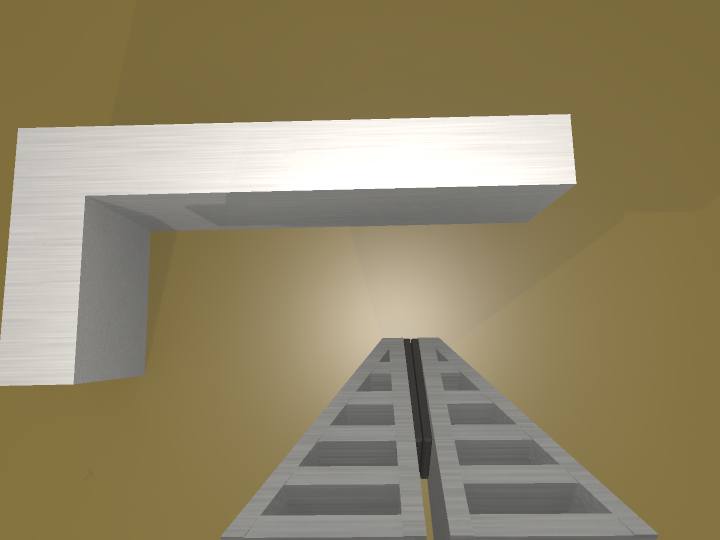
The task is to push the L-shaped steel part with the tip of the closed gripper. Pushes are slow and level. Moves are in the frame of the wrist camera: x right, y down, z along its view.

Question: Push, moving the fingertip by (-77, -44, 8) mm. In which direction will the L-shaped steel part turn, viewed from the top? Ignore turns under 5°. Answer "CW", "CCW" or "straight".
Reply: CW
